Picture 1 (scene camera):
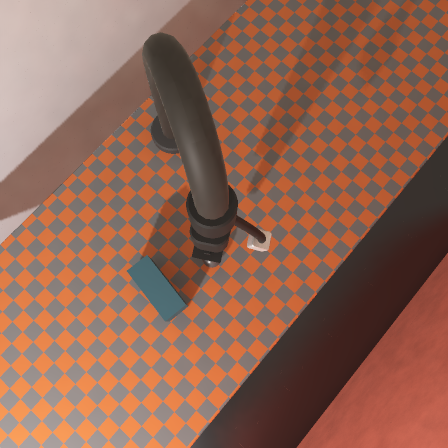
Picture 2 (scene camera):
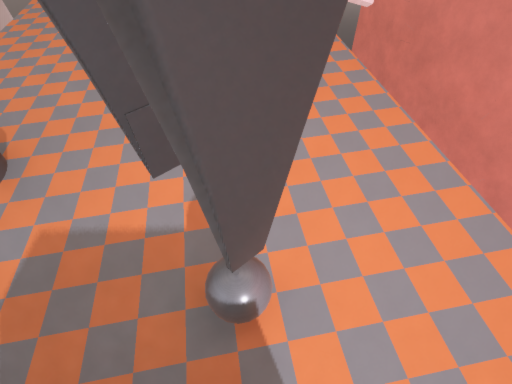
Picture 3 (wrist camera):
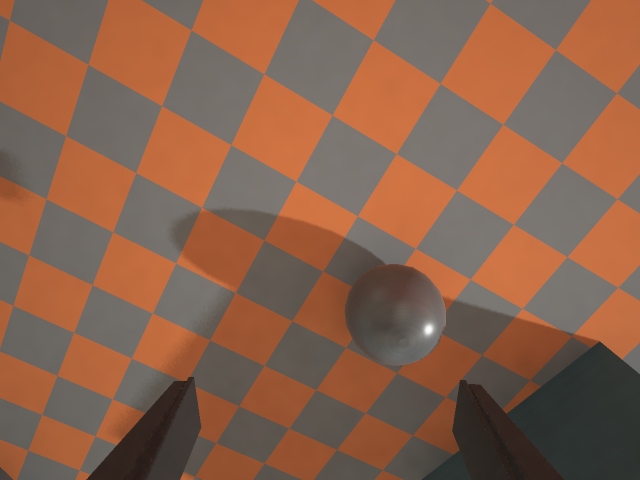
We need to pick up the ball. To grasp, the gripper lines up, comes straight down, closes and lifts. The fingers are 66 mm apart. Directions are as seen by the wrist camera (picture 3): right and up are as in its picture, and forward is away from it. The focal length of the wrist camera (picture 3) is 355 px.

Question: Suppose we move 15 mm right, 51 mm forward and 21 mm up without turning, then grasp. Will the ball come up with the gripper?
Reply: Yes.
